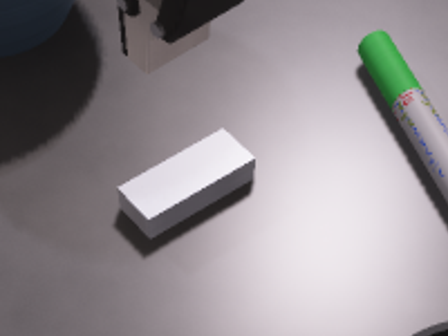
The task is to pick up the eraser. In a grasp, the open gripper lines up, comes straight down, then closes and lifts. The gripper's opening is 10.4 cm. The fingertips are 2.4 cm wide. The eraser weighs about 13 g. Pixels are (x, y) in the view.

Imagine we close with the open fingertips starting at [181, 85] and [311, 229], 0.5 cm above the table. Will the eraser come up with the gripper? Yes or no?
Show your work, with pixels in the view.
Way in: clear.
The fingers overlap it by 0.7 cm from their tips.
Width at the pads: 2.2 cm
Once gripped, the pads press on it head-on.
Weight: about 13 g
Center of mass: [187, 182], 2.5 cm horizontally from the middle of where it's gripped
The pads can hold that.
Answer: Yes
